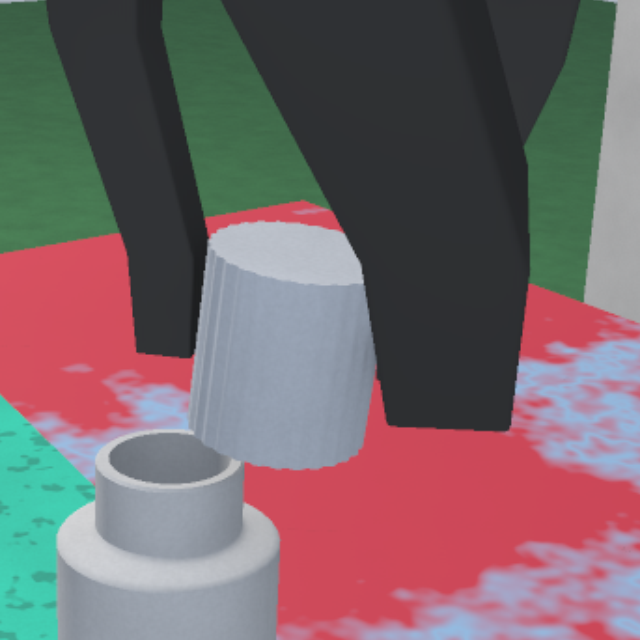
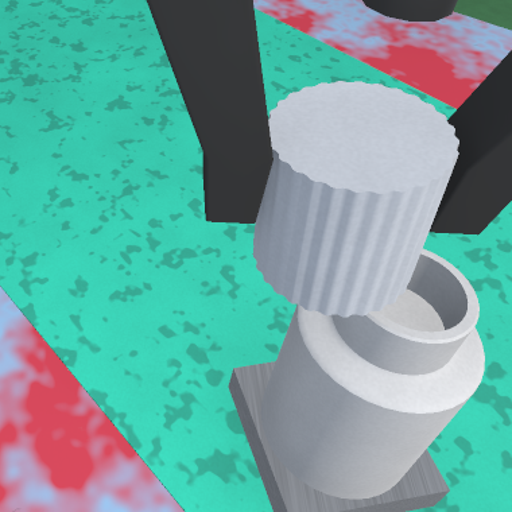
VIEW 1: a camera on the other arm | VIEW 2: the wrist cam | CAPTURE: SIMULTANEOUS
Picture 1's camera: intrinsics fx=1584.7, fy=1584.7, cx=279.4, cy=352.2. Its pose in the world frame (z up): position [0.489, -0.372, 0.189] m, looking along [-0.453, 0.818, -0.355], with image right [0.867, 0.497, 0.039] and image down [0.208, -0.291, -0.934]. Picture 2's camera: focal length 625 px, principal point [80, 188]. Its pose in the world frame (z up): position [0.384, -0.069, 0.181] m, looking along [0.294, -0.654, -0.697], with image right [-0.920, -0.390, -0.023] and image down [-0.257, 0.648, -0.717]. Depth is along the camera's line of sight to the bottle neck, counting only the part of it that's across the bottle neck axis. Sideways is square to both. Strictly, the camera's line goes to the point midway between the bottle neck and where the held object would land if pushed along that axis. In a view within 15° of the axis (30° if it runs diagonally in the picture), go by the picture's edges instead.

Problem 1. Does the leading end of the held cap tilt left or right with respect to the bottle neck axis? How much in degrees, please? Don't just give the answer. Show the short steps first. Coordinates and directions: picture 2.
Leading end at [329, 255]
30 mm back along its center line: [357, 137]
If it were straight, that would be at [375, 138]
The difference has a component of 16.9 px left
At about 6.46 px/mm, that's 16.9 / 6.46 = 2.6 mm
Its upper end leans asin(2.6 / 30) = 5° that way, so its leading end points right
Final answer: 5 degrees right
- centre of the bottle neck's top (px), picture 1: [170, 457]
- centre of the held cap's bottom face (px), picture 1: [275, 428]
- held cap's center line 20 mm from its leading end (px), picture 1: [291, 317]
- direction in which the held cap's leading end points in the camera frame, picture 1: [-0.13, 0.92, 0.38]
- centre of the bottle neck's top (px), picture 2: [411, 288]
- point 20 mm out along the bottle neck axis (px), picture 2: [449, 221]
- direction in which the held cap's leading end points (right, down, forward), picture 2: [0.12, 0.72, 0.68]
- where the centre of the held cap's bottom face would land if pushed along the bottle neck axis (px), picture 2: [319, 279]
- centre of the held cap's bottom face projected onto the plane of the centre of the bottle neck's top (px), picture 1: [273, 472]
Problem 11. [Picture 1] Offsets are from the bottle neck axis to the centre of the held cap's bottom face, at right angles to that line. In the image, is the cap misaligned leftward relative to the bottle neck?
No
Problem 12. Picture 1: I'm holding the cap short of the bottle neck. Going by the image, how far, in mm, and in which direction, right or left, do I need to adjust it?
17.6 mm, left
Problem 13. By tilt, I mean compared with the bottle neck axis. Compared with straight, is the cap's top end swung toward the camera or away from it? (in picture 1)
The top end is swung toward the camera.
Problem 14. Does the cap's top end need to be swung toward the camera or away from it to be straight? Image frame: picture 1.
The top end needs to be swung away from the camera.
